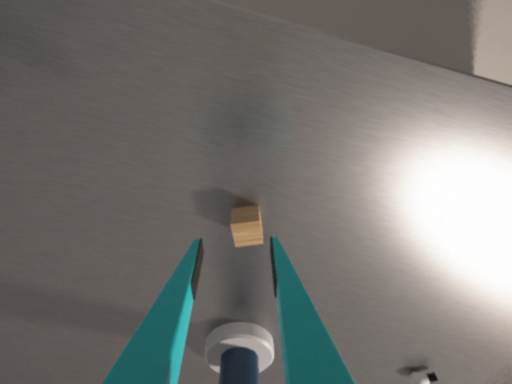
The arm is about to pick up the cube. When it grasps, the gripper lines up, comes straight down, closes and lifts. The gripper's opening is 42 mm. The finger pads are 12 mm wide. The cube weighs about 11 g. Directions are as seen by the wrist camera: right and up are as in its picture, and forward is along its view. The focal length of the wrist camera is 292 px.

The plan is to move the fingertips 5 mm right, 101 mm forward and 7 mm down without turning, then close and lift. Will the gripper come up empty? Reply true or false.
false

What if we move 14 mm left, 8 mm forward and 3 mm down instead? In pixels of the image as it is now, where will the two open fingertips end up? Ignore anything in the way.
(184, 248) and (248, 246)

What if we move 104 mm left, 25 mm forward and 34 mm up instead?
(63, 191) and (122, 190)

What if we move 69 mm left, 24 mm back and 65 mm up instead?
(68, 133) and (145, 132)

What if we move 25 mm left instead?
(162, 245) and (230, 243)
